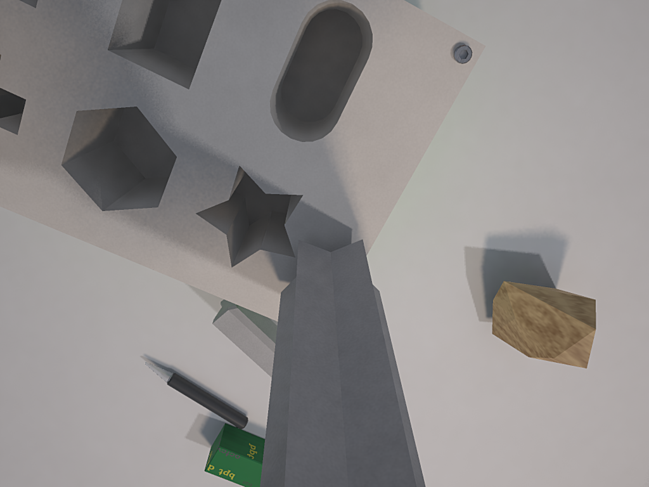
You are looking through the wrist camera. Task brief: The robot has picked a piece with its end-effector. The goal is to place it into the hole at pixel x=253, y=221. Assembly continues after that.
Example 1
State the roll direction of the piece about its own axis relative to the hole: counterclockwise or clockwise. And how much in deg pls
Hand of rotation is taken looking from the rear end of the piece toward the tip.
Counterclockwise, 26 degrees

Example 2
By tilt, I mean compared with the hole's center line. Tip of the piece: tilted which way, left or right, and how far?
2° to the left

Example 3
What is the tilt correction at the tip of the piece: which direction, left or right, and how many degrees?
Right, 2°

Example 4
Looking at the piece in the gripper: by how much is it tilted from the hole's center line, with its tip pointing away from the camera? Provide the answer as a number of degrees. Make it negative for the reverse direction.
-3

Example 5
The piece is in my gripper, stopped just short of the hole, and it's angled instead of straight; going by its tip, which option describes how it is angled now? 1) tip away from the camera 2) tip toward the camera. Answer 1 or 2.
2

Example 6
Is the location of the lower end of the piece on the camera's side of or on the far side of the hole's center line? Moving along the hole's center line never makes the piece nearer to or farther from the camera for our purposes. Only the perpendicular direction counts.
Far side

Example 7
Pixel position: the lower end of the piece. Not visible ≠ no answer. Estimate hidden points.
(330, 276)

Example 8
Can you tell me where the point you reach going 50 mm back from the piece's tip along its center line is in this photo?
(336, 362)

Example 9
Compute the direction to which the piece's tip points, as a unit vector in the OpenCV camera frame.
[-0.02, -0.44, 0.90]

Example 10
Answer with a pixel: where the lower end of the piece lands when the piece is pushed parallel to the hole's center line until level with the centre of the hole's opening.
(330, 273)

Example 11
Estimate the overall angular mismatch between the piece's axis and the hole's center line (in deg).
4 degrees
